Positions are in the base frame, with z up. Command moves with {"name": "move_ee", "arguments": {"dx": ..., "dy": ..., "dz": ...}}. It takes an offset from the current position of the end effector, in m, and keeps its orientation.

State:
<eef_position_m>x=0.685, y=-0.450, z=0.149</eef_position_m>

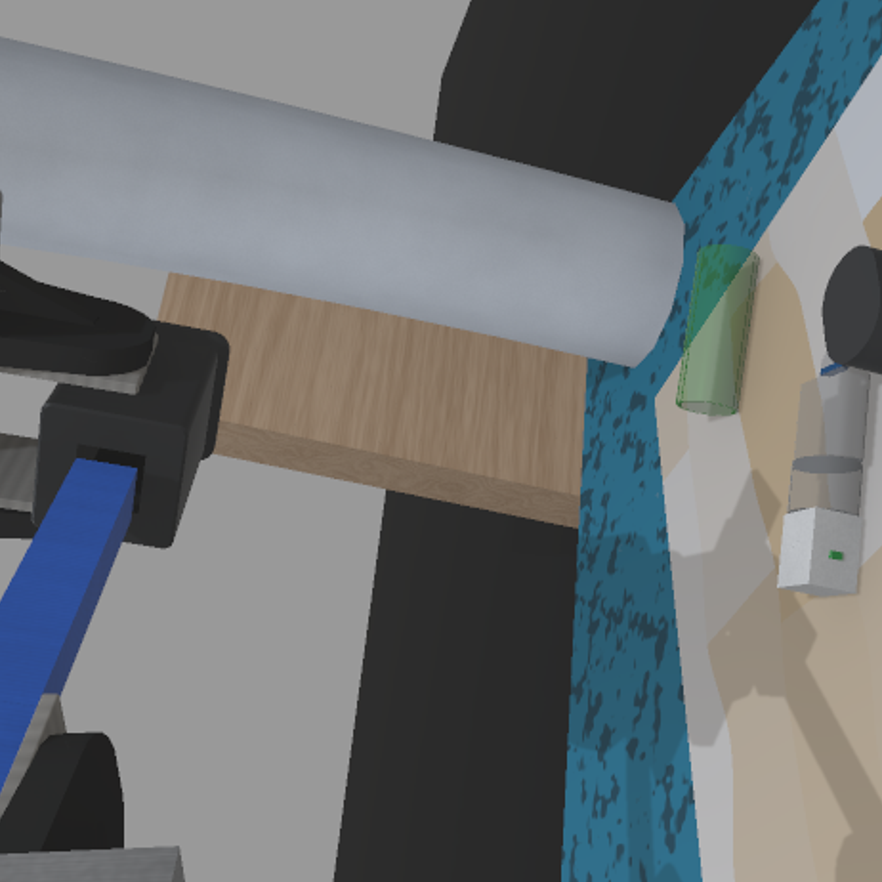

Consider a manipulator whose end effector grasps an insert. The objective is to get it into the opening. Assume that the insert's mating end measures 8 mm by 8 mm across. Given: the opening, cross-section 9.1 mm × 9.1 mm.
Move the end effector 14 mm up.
{"name": "move_ee", "arguments": {"dx": 0.000, "dy": 0.000, "dz": 0.014}}
